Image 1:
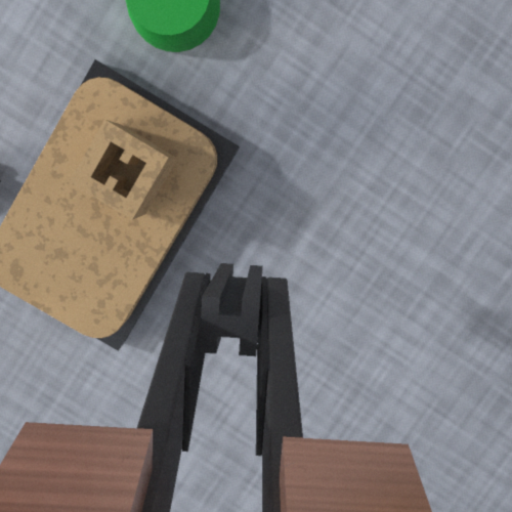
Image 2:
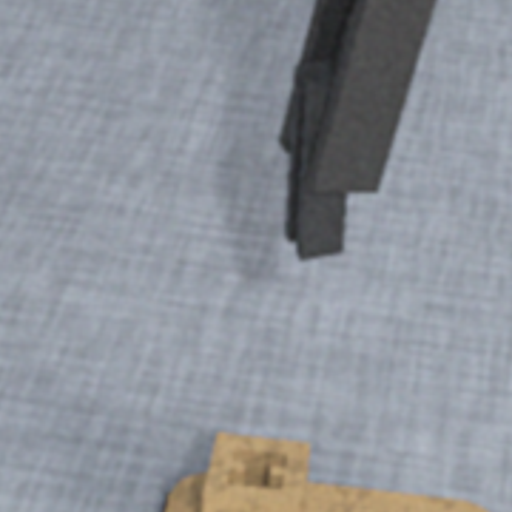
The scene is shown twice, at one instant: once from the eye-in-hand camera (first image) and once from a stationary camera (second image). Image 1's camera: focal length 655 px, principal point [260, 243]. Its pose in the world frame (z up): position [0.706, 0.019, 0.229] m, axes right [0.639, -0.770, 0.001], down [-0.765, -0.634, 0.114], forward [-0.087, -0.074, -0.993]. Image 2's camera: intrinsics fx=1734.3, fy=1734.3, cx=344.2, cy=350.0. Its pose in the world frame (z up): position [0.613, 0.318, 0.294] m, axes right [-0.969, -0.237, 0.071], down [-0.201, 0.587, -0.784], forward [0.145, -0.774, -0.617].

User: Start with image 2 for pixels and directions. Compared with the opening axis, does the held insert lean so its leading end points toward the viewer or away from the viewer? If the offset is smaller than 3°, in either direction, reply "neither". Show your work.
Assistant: Leading end at [313, 244]
30 mm back along its center line: [321, 130]
If it were straight, that would be at [321, 129]
The difference has a component of 1.5 px toward the viewer
At about 2.42 px/mm, that's 1.5 / 2.42 = 0.6 mm
Its rear end leans asin(0.6 / 30) = 1° that way, so its leading end points away from the viewer
So: neither
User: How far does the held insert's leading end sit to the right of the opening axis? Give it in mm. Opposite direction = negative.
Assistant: 9.1
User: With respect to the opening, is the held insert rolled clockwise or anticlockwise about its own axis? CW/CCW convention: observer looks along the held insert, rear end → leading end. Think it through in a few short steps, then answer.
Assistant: Across its leading end, its midline runs from [292, 248] to [334, 240]
Matched to the opening, that would run from [290, 242] to [336, 246]
So it's rolled about 27° anticlockwise
So: anticlockwise
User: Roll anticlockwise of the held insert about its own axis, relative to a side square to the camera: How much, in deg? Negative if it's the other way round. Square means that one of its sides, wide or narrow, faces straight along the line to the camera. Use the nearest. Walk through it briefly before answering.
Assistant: Across its leading end, its midline runs from [292, 248] to [334, 240]
Square to the camera, that would run from [290, 242] to [336, 246]
So it's rolled about 24° anticlockwise
So: 24
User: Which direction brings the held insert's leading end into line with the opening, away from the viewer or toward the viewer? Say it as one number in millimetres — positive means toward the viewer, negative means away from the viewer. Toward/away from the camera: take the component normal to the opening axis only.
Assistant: 44.1
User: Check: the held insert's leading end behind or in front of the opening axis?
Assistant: behind
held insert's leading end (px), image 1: [240, 285]
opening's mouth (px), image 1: [118, 170]
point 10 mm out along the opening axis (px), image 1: [110, 170]
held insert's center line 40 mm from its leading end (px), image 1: [230, 321]
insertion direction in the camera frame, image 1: [0.00, -0.11, 0.99]
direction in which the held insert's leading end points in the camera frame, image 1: [0.02, -0.10, 0.99]
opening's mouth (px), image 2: [257, 468]
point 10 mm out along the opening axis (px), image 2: [259, 433]
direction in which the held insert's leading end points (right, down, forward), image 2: [-0.07, 0.77, 0.63]
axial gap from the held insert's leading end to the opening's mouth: 28.9 mm
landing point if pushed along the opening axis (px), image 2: [306, 345]
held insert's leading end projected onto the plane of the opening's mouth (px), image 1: [243, 267]
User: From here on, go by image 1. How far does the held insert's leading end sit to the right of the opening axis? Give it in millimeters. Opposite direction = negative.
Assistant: 35.3
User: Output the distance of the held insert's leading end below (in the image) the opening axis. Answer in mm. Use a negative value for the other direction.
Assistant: 27.9
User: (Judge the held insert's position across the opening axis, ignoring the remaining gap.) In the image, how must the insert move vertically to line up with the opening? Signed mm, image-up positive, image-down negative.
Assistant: +27.9 mm
